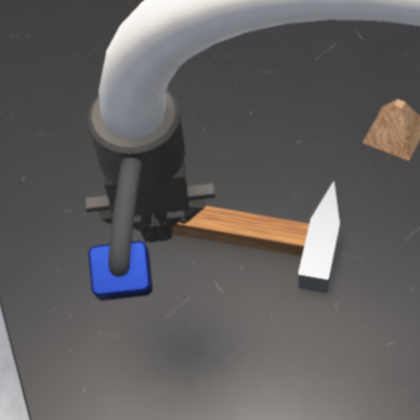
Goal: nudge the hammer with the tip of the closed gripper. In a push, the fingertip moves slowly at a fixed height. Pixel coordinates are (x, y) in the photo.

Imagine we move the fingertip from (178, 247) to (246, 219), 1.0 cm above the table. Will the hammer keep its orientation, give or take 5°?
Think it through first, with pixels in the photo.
In the photo, it goes mostly right.
The center of mass is at (313, 242).
The push's line passes above the center of mass.
Pushing right, above the center of mass, turns it clockwise.
Answer: No.
